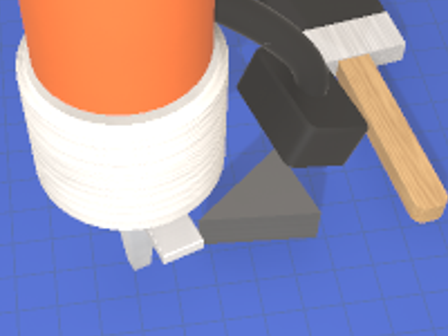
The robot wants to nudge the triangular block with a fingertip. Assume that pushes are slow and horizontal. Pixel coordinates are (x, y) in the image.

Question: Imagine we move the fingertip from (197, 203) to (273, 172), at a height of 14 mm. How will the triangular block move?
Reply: It slides, and turns clockwise by about 15° (seen from above).

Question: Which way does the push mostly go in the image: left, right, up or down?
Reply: right
